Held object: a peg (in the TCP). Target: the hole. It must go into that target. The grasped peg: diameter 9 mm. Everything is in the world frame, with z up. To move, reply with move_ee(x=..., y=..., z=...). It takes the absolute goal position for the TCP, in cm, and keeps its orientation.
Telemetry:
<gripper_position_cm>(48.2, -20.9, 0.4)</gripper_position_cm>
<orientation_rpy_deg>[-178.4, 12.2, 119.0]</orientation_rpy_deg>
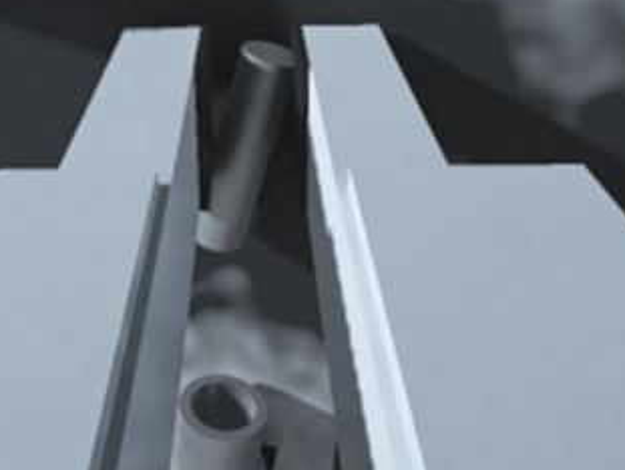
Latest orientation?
[-178.4, 12.2, 119.0]
